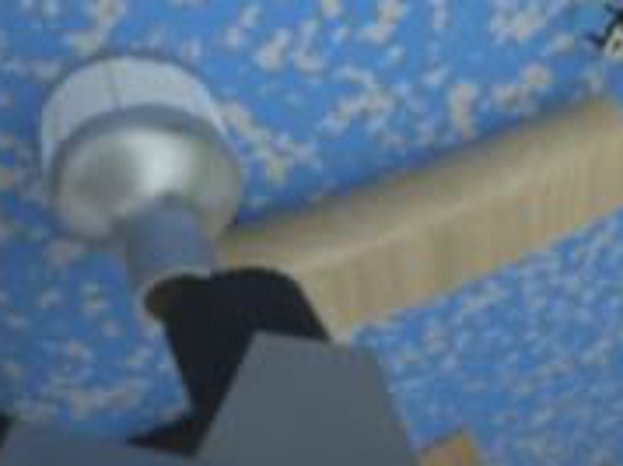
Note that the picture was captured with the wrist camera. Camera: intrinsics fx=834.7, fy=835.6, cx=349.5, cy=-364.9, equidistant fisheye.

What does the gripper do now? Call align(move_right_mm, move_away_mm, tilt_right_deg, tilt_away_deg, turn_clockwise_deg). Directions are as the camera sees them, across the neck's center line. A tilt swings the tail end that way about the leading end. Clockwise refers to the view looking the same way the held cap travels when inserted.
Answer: align(-5.6, 5.5, -2, 1, 0)
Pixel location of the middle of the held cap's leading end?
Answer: (234, 315)
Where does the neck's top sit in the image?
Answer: (181, 299)
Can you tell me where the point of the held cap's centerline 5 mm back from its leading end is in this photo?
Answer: (248, 343)
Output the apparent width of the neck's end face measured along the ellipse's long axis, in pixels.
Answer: 95
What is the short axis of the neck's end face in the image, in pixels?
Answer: 59
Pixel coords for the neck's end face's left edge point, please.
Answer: (135, 310)
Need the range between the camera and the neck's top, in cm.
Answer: 12.0 cm
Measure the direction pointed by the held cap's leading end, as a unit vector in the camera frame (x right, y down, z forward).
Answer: [-0.40, -0.02, 0.92]
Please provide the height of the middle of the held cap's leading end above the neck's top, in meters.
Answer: 0.0099
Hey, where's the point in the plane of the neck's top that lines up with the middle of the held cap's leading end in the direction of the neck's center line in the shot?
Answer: (213, 263)
